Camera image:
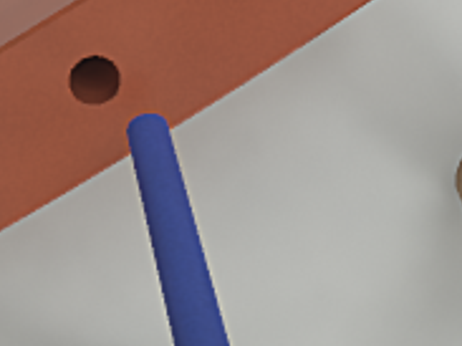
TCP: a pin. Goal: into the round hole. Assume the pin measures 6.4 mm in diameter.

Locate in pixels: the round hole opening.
x=94, y=81
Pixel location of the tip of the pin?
x=147, y=129
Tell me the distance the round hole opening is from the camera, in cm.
16.4 cm
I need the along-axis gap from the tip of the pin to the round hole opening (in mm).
10.5 mm
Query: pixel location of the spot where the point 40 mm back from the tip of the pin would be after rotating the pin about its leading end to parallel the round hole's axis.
x=193, y=239
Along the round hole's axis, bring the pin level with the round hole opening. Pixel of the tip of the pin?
x=138, y=109
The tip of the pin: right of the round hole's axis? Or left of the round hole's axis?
right
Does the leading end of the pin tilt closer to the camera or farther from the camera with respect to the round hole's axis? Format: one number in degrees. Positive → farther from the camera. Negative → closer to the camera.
-18
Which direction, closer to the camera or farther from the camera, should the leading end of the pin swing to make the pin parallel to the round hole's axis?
farther
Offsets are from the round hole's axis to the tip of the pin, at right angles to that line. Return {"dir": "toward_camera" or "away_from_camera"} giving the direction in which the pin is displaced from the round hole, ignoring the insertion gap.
{"dir": "away_from_camera"}
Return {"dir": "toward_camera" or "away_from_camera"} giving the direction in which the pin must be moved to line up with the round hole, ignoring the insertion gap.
{"dir": "toward_camera"}
